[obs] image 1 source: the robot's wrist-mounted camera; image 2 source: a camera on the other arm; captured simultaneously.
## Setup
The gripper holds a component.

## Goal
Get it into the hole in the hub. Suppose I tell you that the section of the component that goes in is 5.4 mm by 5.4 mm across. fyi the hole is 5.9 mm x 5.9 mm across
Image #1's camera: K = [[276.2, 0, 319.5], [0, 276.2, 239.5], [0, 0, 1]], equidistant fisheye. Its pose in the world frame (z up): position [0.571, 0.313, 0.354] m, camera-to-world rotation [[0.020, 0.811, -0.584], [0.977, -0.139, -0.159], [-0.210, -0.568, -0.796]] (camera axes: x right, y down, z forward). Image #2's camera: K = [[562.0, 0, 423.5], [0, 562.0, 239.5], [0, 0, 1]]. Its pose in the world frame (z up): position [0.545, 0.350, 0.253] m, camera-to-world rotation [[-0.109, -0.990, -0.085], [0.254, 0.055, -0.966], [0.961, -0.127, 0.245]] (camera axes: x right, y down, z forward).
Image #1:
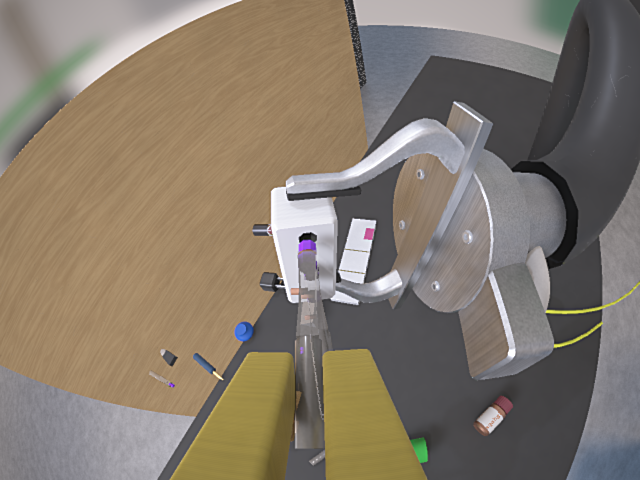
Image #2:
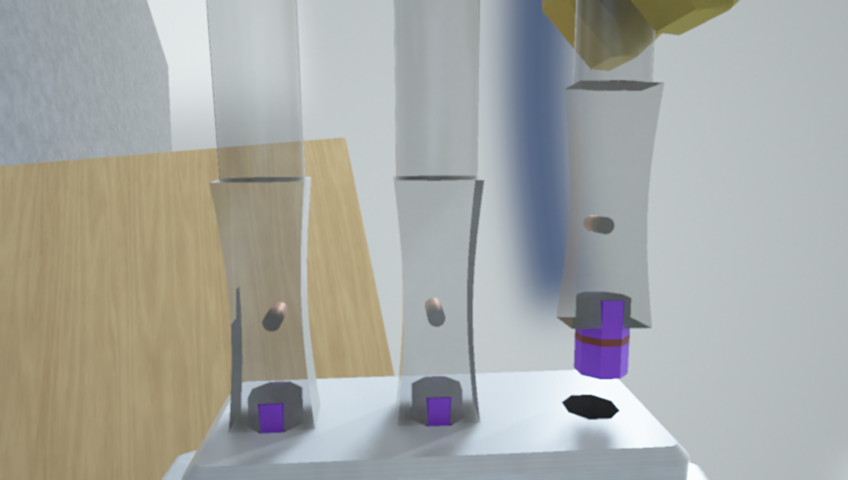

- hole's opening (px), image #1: (307,238)
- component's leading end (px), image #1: (307,245)
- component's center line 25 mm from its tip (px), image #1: (308,319)
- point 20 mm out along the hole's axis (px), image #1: (315,292)
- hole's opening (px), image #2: (590,406)
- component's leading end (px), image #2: (600,371)
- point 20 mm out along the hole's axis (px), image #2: (600,231)
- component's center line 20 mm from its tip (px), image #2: (607,193)
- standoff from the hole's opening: 3.9 mm
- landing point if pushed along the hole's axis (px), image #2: (598,403)
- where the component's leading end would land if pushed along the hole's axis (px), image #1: (306,236)

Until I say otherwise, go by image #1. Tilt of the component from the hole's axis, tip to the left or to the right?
right

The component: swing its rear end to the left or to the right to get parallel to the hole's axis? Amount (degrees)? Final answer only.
5.5 degrees right

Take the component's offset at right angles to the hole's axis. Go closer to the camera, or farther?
Farther.

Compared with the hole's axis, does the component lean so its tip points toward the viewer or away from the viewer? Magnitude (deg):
1.4 degrees away

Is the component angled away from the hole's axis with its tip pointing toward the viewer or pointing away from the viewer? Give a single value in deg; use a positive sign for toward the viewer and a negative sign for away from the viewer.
-1.4
